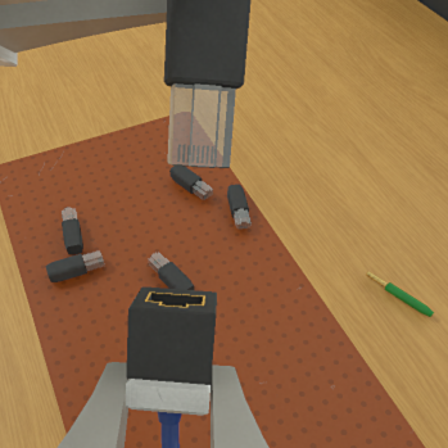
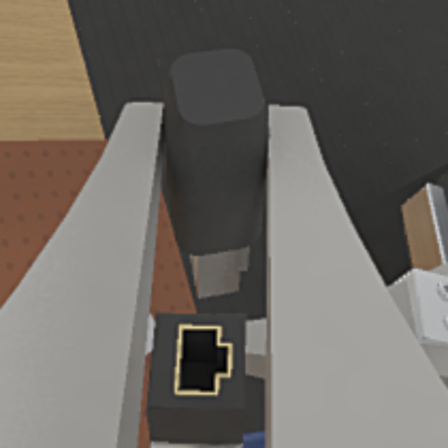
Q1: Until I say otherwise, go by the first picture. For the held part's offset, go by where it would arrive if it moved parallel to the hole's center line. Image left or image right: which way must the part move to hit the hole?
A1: Image left

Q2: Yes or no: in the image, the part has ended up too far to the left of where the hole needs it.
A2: No

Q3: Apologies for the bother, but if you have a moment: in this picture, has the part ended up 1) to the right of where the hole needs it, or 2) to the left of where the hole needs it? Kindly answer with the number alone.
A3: 1

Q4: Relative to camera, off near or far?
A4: Near

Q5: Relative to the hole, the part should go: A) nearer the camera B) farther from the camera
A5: B

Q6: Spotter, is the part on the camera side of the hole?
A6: Yes
